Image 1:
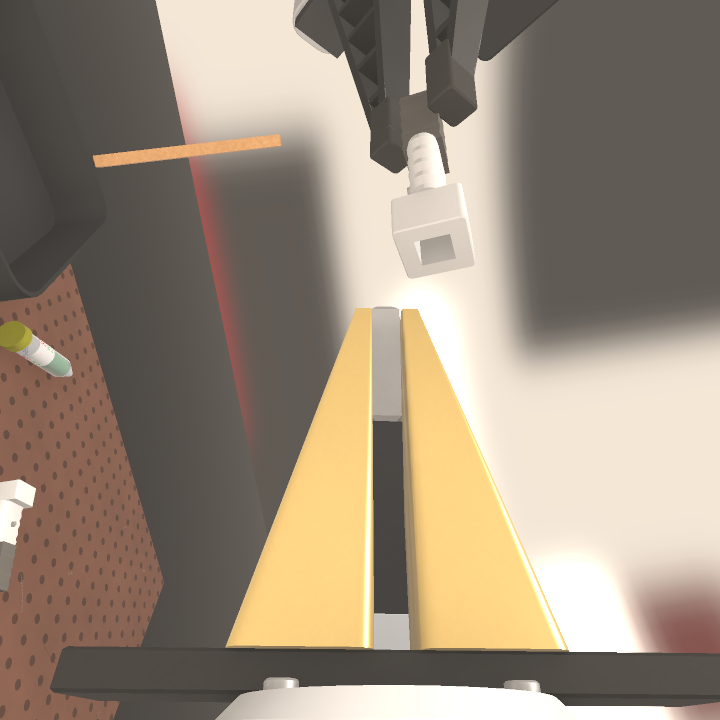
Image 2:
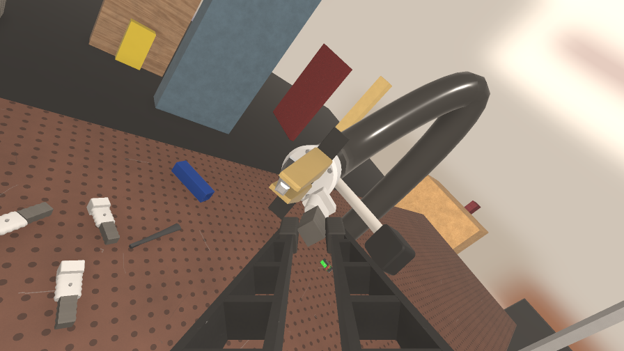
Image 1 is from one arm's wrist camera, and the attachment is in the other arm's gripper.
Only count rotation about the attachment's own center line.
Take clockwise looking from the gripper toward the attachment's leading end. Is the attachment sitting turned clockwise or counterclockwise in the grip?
Counterclockwise
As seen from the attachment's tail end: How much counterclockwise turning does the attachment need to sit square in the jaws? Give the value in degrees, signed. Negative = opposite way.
-32
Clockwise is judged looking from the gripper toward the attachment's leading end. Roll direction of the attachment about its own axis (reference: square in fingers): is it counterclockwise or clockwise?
Counterclockwise
